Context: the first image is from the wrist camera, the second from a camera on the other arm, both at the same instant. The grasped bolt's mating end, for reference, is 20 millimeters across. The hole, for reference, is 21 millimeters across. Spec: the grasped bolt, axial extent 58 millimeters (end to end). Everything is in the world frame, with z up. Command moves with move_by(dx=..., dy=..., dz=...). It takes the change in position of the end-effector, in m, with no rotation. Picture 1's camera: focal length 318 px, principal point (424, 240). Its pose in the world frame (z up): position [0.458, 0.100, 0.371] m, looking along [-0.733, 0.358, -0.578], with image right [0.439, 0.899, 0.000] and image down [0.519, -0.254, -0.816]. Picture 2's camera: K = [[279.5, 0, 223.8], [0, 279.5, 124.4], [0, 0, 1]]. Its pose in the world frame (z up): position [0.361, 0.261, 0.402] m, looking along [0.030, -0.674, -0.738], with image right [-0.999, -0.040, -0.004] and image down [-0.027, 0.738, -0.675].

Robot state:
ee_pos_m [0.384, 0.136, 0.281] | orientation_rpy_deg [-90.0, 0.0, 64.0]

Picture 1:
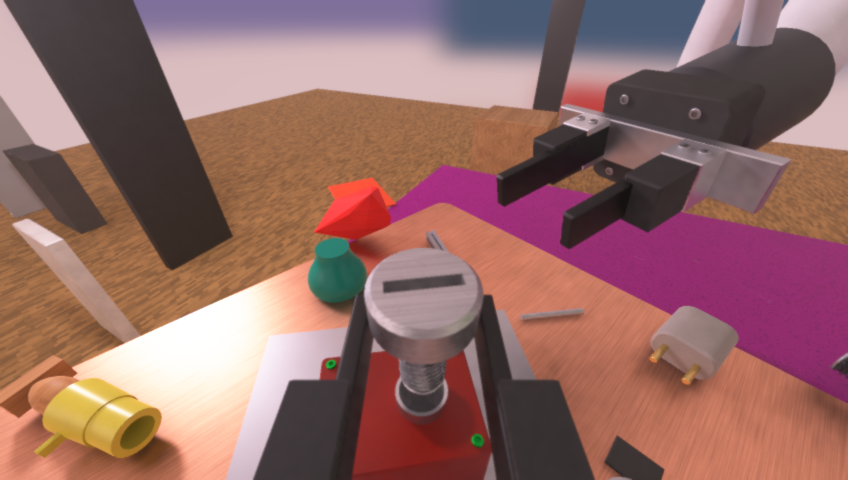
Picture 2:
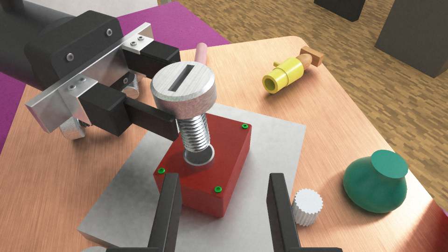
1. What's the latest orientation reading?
[-90.0, 0.0, 64.0]
